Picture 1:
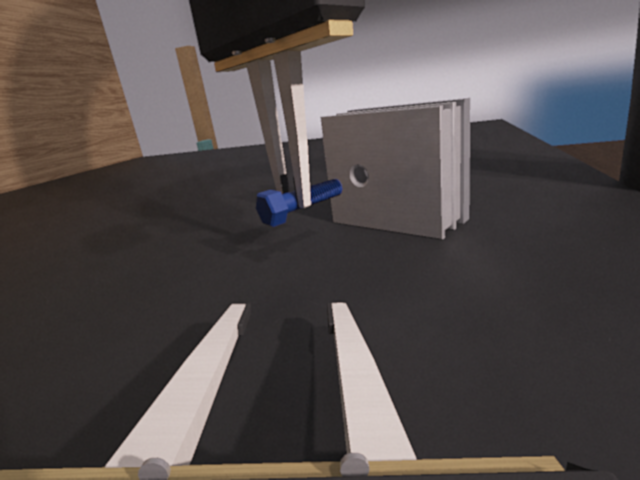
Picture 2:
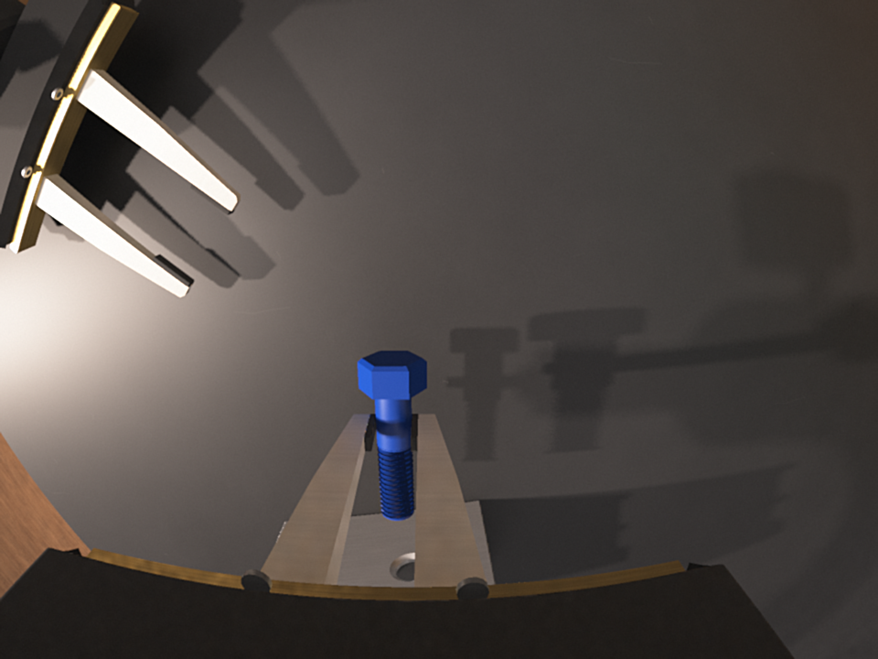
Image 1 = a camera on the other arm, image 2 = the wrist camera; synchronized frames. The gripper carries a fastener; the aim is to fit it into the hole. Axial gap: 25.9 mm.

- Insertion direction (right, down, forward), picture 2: [0.15, 0.96, 0.23]
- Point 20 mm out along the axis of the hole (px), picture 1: (341, 182)
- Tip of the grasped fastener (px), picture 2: (398, 511)

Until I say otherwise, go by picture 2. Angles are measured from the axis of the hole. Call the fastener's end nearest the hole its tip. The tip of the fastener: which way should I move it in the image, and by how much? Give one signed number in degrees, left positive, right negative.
-8°

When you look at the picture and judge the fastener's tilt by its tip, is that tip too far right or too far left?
The tip is too far left.
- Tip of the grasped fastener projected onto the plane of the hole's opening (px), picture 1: (359, 177)
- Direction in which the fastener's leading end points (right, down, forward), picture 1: [0.75, -0.31, 0.58]
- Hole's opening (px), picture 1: (359, 175)
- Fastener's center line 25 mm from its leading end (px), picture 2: (395, 451)
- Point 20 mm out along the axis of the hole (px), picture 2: (400, 526)
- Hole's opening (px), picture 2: (410, 566)

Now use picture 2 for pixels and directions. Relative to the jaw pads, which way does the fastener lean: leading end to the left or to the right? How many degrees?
0°
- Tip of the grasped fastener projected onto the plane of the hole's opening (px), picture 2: (411, 564)
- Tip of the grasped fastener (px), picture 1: (336, 187)

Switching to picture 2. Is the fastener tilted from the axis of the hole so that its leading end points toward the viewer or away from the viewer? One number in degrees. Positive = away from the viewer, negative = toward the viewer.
2

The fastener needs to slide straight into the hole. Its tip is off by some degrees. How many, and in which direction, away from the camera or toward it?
2 degrees, away from the camera.

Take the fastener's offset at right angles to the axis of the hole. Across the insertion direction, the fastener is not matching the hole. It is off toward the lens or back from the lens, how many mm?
Back from the lens, 1 mm.

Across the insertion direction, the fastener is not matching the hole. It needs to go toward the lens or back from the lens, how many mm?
Toward the lens, 1 mm.
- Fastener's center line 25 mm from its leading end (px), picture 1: (307, 196)

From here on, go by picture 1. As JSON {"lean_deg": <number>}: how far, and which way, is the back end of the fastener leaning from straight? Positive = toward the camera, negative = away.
{"lean_deg": -8}

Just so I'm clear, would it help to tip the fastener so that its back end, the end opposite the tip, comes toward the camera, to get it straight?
Yes

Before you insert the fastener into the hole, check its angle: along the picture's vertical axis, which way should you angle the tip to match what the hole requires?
Up

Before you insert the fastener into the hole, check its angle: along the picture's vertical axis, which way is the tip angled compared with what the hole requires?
Down
